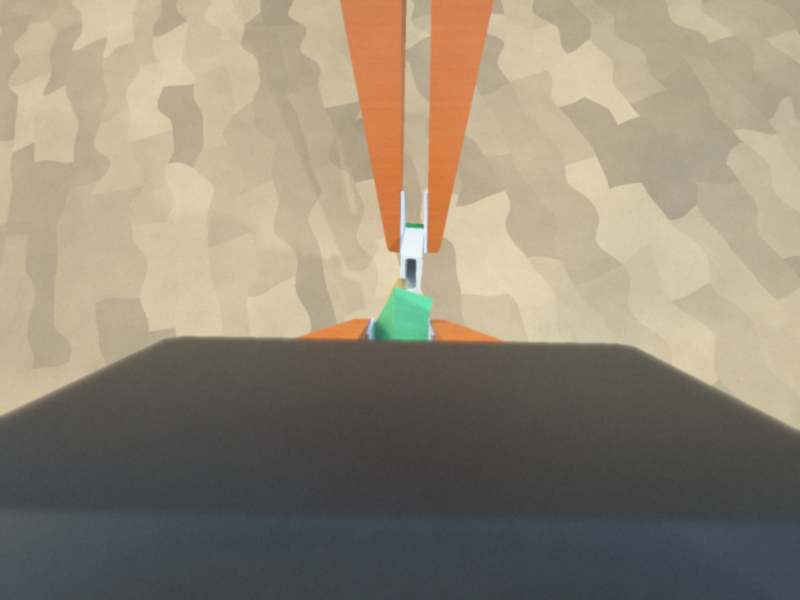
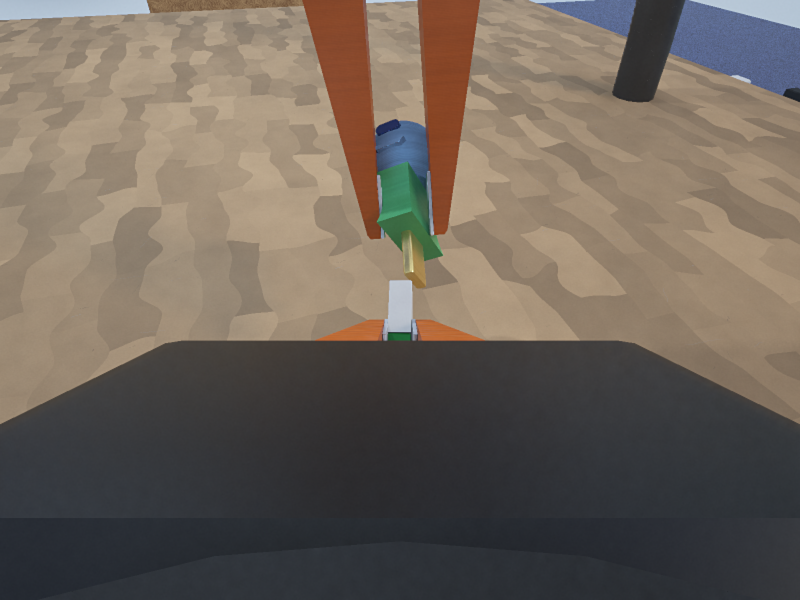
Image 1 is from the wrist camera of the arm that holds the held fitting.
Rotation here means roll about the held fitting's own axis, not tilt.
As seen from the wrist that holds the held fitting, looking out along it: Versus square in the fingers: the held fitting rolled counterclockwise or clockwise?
Clockwise
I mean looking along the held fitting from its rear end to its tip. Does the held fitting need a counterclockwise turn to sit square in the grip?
Yes
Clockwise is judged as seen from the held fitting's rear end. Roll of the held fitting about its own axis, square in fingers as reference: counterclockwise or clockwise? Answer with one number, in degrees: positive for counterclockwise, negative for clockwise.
-22
